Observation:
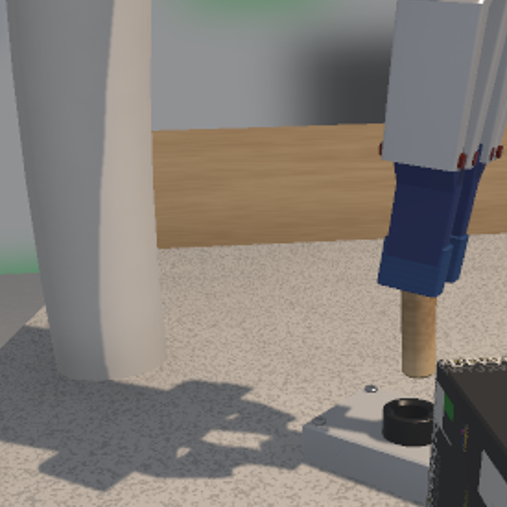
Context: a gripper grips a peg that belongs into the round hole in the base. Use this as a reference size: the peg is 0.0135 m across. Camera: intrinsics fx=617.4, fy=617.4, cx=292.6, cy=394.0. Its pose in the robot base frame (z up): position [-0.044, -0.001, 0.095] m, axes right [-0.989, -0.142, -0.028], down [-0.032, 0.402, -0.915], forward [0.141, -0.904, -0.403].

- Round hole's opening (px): (411, 409)
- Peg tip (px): (418, 374)
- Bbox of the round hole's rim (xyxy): [393, 401, 430, 417]
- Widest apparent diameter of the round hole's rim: 37 px
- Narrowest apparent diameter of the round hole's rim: 15 px
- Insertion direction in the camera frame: [0.03, 0.91, 0.40]
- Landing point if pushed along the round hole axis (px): (416, 410)
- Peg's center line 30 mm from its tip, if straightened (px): (422, 302)
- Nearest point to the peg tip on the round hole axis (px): (413, 373)
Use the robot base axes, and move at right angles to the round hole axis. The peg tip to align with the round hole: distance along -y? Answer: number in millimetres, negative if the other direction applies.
0.7
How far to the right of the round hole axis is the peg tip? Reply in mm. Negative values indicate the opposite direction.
2.0
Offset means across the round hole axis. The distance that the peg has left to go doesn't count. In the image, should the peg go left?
Yes
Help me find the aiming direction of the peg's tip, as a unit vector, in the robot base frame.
[-0.05, 0.02, -1.00]
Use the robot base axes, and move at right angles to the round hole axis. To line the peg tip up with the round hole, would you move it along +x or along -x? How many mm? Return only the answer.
+x, 2.0 mm
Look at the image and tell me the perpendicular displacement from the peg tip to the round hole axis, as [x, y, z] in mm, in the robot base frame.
[2.0, -0.7, 0.0]
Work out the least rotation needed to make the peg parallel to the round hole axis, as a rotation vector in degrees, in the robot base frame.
[-1, -3, 0]
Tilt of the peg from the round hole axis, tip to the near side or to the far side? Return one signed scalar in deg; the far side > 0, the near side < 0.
-1
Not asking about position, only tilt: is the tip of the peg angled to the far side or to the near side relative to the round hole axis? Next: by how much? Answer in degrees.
Near side, 1°
